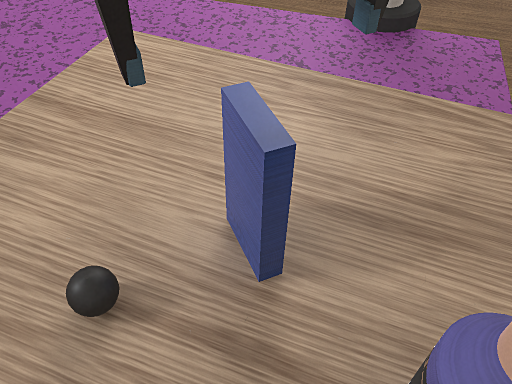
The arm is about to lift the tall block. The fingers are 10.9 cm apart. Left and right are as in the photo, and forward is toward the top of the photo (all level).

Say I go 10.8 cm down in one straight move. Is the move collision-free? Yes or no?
No
